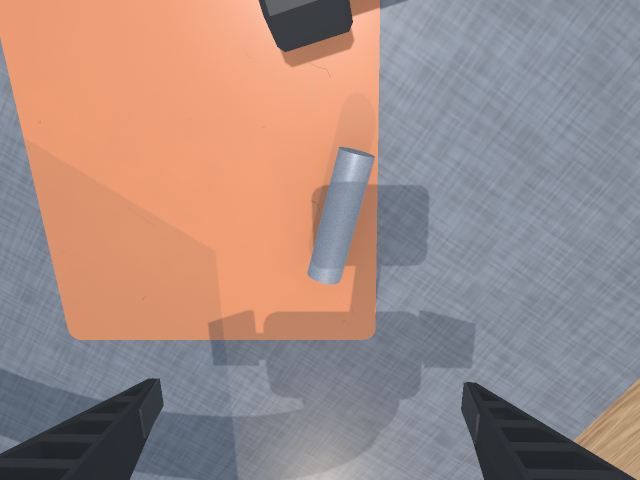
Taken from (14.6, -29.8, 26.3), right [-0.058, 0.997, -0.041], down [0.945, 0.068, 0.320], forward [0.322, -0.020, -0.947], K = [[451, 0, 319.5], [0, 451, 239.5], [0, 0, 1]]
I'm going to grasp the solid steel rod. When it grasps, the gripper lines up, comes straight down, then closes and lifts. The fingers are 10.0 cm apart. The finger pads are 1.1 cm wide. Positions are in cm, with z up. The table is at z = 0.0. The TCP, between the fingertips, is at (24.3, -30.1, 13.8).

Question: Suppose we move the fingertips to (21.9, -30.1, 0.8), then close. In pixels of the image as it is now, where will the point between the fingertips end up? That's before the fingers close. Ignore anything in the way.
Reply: (324, 217)

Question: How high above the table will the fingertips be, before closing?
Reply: 0.8 cm

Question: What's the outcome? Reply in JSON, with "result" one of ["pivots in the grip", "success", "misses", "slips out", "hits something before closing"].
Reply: {"result": "success"}

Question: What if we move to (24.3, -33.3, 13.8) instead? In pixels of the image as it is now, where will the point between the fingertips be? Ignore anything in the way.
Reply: (214, 386)

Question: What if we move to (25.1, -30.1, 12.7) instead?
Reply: (310, 393)

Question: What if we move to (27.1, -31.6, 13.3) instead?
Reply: (264, 447)

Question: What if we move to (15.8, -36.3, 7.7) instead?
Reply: (177, 110)
